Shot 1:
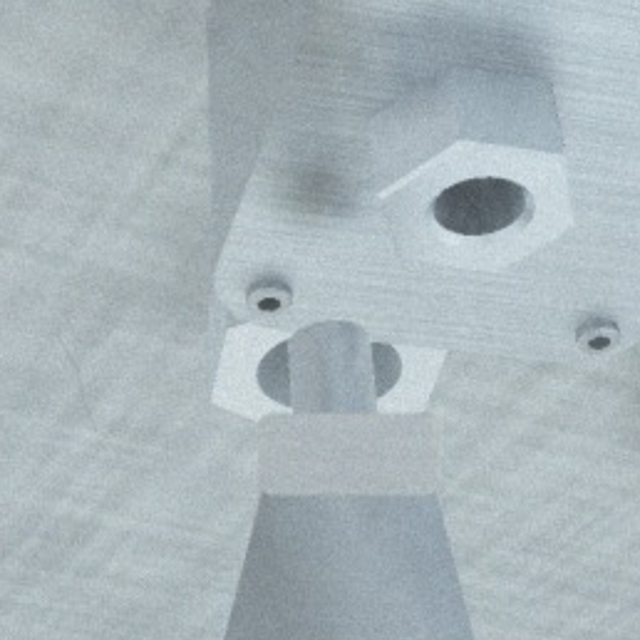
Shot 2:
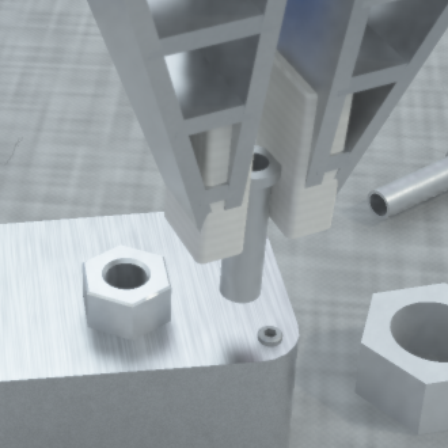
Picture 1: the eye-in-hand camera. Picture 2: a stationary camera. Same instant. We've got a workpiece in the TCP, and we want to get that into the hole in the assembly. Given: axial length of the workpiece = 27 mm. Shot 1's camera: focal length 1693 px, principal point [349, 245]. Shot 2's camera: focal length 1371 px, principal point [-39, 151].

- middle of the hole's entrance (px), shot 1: [480, 213]
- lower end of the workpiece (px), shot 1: [329, 343]
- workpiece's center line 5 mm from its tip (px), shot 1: [333, 393]
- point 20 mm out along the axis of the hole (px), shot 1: [515, 430]
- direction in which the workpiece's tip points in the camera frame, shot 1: [-0.08, -0.80, 0.59]
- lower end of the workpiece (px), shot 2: [239, 289]
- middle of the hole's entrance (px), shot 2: [126, 273]
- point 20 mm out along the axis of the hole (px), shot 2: [125, 182]
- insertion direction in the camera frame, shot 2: [0.07, 0.82, 0.57]
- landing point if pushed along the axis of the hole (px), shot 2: [239, 291]
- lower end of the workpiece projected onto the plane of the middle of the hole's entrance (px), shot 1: [329, 340]

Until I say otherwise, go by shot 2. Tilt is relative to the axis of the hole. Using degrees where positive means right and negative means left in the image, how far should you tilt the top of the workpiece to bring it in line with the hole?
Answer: -1.7°

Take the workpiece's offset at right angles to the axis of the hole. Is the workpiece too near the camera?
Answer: Yes

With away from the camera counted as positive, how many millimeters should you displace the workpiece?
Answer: 4 mm

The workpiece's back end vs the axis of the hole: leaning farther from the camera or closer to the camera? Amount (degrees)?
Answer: farther, 0.9 degrees

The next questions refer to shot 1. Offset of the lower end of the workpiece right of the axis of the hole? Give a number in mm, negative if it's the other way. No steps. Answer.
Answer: -13

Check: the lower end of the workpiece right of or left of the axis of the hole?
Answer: left
